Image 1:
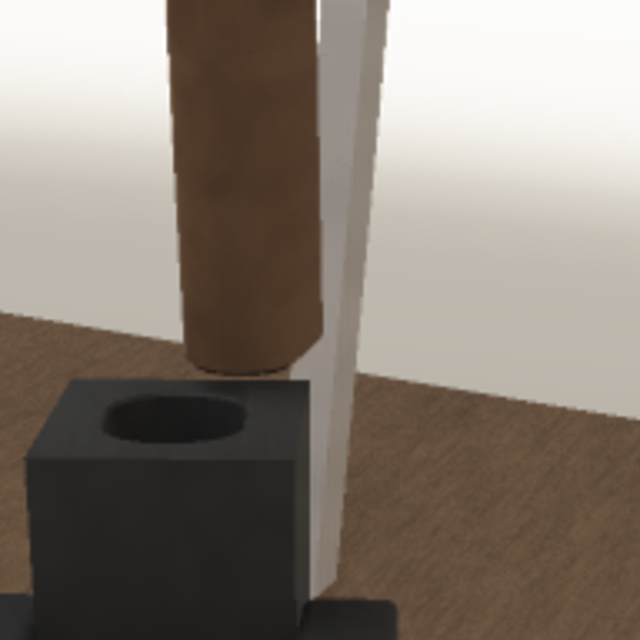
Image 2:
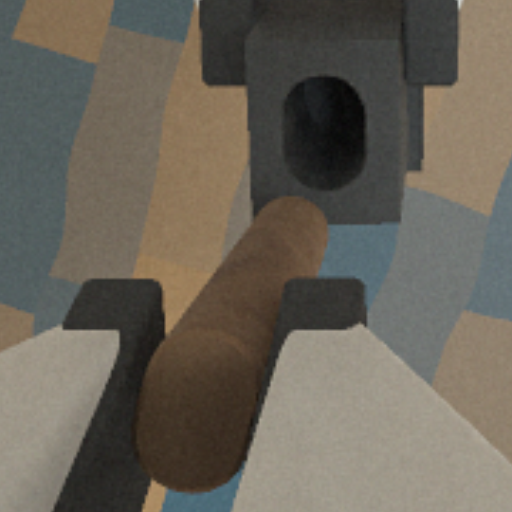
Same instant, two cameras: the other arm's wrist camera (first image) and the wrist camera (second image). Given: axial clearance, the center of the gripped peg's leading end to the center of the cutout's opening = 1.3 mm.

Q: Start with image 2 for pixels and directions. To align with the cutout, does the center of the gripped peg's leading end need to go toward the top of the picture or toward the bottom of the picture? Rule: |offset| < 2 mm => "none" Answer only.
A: up
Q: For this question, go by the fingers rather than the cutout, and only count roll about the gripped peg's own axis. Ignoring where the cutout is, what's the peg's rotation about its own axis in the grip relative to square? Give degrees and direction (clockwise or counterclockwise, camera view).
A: 18° clockwise
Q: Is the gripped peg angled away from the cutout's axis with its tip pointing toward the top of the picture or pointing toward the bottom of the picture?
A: down
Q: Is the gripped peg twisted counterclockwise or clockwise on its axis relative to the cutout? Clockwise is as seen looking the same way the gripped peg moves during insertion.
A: clockwise
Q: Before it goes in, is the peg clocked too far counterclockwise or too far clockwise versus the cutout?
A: clockwise
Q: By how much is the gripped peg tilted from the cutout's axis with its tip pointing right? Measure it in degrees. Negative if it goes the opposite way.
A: -1
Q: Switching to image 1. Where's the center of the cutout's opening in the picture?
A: (175, 416)
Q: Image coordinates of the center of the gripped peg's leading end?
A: (254, 349)
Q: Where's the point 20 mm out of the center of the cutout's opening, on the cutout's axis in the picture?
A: (162, 23)
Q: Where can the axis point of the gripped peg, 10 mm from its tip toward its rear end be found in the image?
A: (247, 176)
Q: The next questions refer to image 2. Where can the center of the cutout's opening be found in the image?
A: (323, 134)
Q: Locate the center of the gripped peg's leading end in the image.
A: (286, 248)
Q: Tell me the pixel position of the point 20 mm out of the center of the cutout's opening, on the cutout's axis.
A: (307, 185)
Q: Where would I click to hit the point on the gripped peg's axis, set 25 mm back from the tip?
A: (262, 293)
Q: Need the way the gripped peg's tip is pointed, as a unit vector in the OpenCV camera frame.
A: [0.04, -0.25, 0.97]
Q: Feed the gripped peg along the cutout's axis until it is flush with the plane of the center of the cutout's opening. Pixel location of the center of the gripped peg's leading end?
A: (288, 244)
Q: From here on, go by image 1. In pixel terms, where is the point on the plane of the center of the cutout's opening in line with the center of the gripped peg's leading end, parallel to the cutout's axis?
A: (254, 372)
